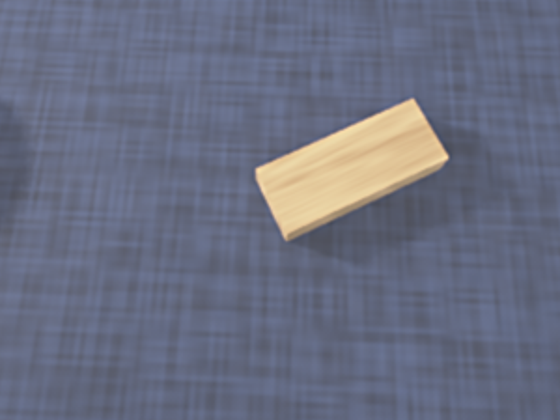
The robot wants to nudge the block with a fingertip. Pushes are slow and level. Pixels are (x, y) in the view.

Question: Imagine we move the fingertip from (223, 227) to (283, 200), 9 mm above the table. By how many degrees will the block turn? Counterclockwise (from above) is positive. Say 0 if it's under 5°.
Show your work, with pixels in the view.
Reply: In the view, it goes mostly right.
The center of mass is at (350, 169).
The push's line passes through the center of mass.
Pushing right, through the center of mass, slides it with almost no turn.
Answer: 0
